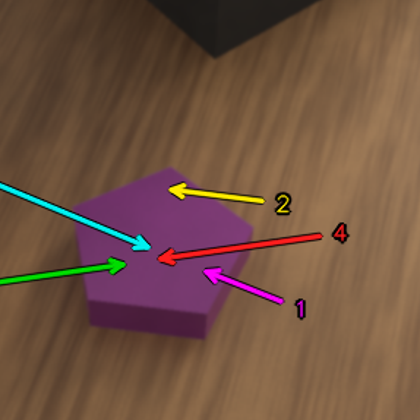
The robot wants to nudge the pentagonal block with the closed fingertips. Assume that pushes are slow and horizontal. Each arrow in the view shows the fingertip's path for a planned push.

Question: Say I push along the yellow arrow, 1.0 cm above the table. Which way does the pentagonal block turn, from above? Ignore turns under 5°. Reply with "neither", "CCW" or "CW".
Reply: CCW
